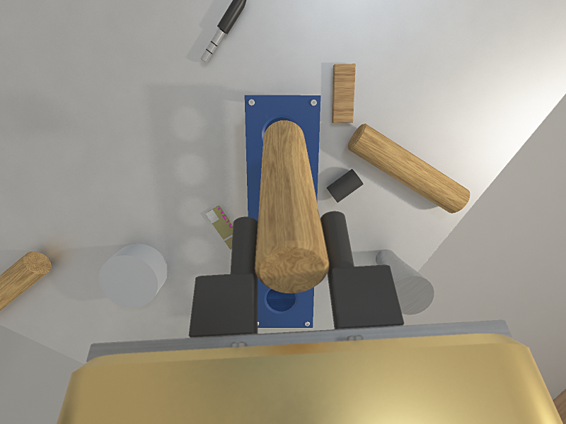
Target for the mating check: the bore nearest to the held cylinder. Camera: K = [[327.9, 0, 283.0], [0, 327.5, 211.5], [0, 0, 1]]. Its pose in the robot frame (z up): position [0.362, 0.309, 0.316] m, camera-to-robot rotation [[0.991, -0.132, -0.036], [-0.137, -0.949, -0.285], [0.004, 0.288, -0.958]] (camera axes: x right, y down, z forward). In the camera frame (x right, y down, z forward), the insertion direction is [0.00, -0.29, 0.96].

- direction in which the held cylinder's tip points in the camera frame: [-0.02, -0.58, 0.81]
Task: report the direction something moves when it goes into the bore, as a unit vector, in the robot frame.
[0.00, 0.00, -1.00]
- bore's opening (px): [281, 135]
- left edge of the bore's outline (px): [264, 135]
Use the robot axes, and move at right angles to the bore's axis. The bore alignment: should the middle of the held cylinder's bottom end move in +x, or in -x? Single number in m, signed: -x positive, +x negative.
+0.002
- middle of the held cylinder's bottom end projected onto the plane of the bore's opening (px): [283, 134]
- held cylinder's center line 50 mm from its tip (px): [286, 176]
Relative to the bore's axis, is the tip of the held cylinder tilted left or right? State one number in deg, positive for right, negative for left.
-1.2
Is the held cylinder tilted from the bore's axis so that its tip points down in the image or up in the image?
up
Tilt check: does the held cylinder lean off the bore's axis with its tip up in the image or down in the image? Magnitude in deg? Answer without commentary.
up, 18.7 deg
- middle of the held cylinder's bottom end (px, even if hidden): [283, 139]
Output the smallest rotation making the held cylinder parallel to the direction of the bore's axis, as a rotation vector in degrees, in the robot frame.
[-19, 1, 0]
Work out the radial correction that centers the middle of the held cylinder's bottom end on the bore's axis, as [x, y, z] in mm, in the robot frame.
[-1.9, 0.0, 0.0]
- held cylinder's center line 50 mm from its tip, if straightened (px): [284, 146]
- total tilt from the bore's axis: 18.8 deg
